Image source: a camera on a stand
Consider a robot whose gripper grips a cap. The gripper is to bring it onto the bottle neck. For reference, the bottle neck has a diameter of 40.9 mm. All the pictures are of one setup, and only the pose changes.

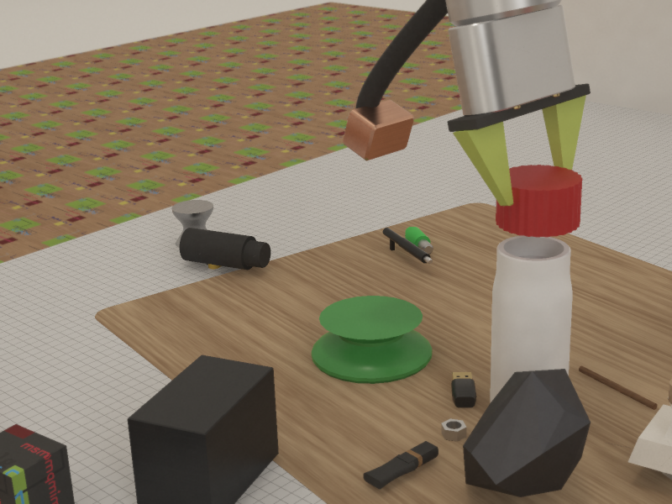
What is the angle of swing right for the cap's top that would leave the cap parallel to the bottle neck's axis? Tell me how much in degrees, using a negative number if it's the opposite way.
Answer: 0

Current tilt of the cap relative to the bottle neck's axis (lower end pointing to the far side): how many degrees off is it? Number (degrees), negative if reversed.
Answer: 0

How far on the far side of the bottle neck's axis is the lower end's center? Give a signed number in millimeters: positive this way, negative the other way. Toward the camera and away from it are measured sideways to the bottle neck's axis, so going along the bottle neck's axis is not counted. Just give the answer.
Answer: -2.0

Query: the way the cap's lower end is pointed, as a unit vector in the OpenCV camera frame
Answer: [0.03, 0.93, 0.37]

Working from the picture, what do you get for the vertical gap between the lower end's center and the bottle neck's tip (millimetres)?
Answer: 15.8 mm

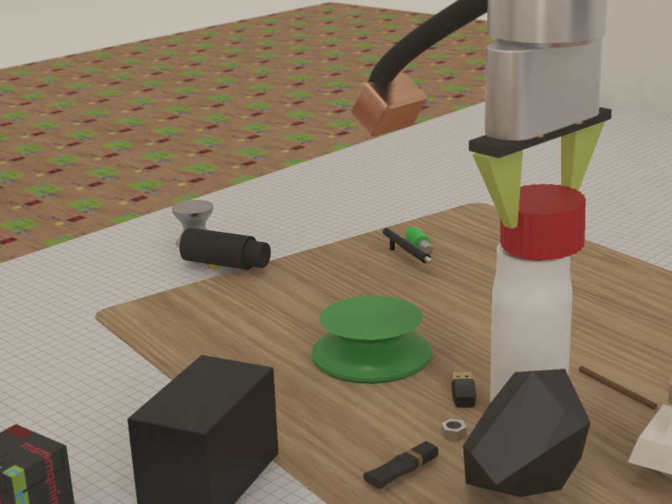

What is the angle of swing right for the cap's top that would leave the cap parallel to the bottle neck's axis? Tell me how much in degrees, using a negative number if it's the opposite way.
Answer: 2

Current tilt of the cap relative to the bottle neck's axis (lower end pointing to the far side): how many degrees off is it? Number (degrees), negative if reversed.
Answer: 3

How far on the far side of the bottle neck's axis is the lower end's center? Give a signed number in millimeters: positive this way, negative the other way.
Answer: -5.9

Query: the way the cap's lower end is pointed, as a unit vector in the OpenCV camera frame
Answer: [0.07, 0.91, 0.40]

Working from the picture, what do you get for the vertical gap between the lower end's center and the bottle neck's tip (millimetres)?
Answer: 5.3 mm

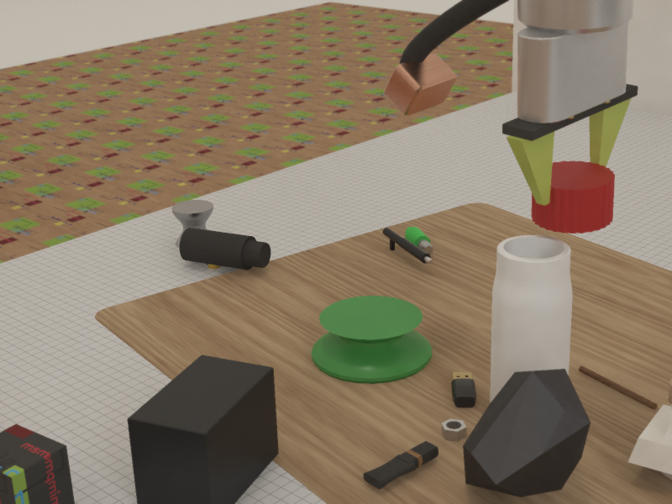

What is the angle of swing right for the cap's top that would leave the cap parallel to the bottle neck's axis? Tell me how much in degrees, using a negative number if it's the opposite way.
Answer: 1

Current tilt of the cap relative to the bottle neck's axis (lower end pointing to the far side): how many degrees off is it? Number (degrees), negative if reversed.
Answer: 3

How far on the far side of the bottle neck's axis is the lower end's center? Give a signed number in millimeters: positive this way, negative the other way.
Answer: 27.6

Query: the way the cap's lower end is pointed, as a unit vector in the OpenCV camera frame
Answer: [0.06, 0.91, 0.42]

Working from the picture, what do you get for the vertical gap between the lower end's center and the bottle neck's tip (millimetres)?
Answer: 8.7 mm

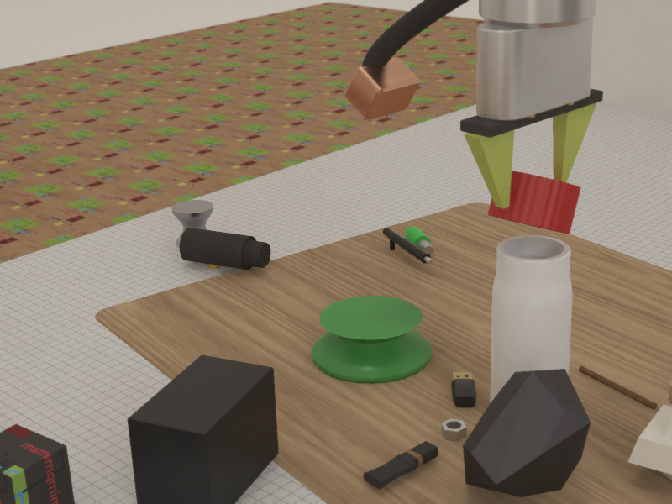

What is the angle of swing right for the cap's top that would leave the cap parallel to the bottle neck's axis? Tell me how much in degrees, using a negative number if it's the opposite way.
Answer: -12

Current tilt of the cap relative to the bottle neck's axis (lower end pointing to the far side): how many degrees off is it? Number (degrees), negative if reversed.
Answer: -21

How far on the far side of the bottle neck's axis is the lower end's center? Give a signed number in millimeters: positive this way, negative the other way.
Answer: -4.2

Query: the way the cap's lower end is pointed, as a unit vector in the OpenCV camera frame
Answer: [-0.23, 0.97, 0.05]

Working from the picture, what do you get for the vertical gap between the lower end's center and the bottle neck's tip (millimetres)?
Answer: 15.1 mm

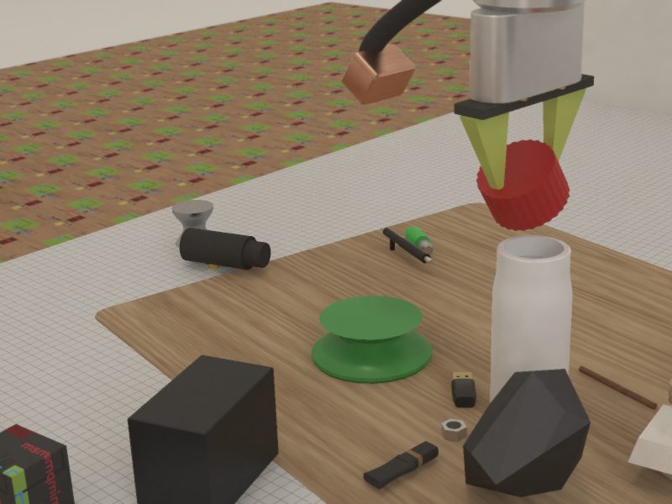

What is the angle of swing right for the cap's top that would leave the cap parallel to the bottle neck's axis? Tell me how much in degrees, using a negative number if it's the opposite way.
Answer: 20

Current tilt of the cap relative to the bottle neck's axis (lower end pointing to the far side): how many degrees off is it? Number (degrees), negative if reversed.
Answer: 26

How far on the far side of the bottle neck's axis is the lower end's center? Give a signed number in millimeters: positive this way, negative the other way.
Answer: 19.3

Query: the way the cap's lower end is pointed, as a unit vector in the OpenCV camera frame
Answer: [0.43, 0.65, 0.63]

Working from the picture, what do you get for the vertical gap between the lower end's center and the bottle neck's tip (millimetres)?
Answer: 21.0 mm
